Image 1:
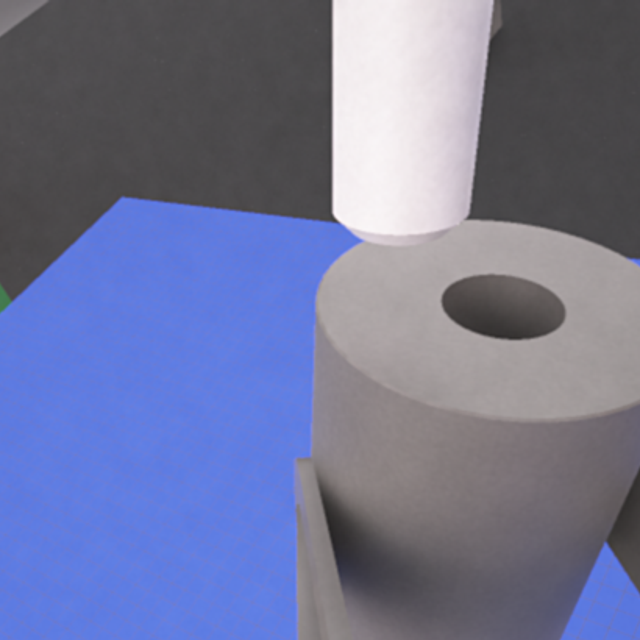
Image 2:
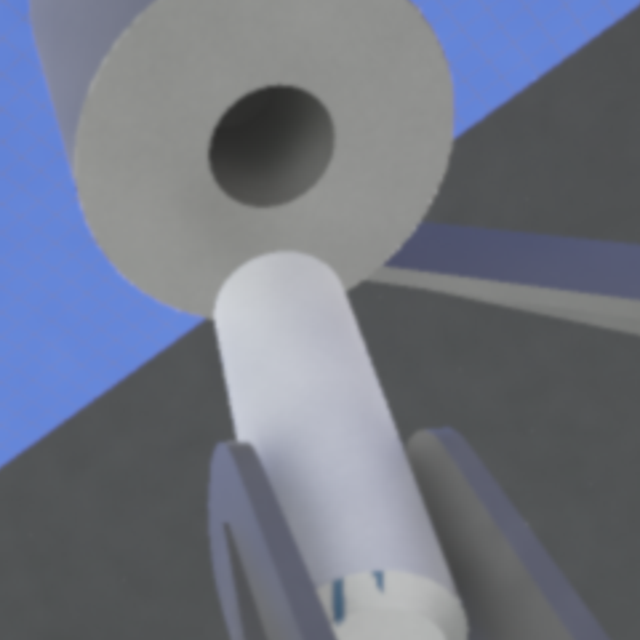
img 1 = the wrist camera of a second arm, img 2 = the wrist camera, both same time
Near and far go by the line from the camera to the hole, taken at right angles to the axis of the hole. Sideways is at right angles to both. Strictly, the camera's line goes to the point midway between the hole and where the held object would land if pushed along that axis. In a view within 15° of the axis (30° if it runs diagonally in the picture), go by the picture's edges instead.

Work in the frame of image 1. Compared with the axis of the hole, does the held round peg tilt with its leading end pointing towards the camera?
yes

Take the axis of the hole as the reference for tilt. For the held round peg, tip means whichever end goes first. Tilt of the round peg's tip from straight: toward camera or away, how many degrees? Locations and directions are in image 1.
Toward, 5°

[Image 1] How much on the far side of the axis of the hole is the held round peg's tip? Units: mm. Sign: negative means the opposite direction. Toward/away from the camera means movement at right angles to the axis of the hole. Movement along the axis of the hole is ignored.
-5.5

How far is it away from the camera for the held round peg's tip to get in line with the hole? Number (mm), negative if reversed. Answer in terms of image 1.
5.5

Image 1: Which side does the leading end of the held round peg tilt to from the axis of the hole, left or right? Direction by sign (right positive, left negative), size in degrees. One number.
3

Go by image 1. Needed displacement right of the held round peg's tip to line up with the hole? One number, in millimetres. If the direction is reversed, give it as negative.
13.3
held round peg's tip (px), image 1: [399, 226]
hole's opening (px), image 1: [502, 305]
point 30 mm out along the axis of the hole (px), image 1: [565, 36]
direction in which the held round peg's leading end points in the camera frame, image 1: [0.06, 0.78, 0.62]
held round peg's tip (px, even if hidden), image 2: [277, 302]
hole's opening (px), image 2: [271, 147]
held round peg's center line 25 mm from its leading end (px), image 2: [310, 419]
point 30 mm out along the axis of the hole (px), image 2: [342, 255]
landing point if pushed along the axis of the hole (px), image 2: [255, 259]
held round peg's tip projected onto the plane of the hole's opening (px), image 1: [389, 315]
